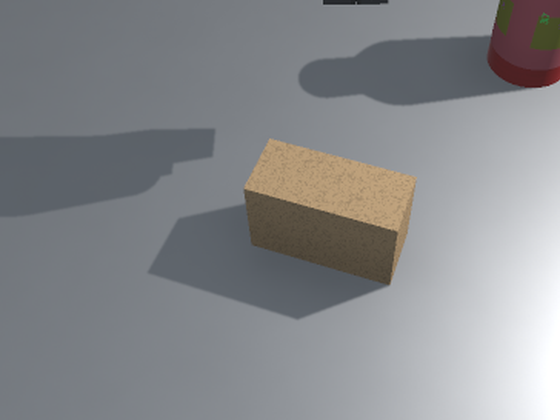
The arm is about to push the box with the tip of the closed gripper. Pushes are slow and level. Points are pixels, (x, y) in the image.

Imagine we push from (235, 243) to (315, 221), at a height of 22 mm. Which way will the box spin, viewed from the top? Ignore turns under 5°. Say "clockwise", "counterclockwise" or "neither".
clockwise
